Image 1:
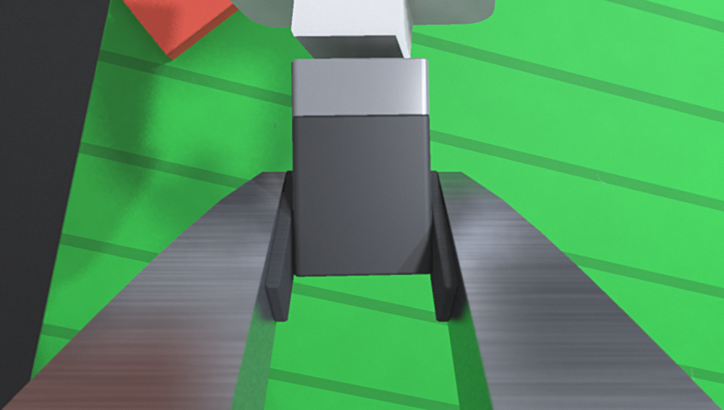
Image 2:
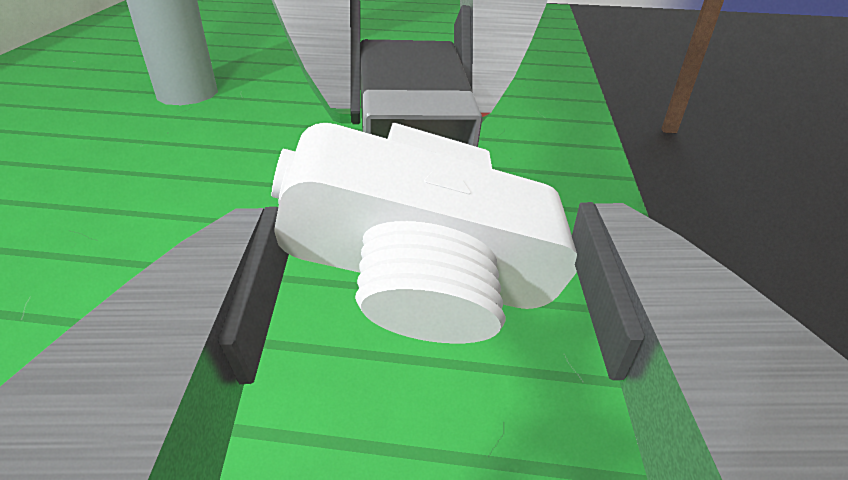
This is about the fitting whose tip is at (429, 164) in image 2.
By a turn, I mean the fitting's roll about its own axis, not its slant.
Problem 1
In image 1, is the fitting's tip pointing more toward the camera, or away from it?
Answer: toward
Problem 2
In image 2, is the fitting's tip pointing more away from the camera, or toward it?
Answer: away
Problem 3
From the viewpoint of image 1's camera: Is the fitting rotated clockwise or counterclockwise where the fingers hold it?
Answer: counterclockwise
